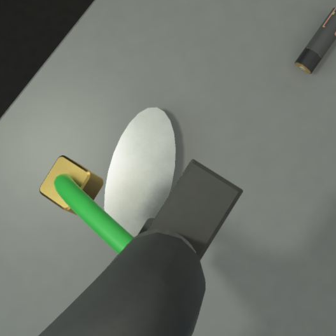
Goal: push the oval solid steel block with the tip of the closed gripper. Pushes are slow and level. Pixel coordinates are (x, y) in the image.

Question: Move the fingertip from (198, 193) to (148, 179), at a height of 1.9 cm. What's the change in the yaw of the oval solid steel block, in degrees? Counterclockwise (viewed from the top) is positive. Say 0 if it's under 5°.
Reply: 0
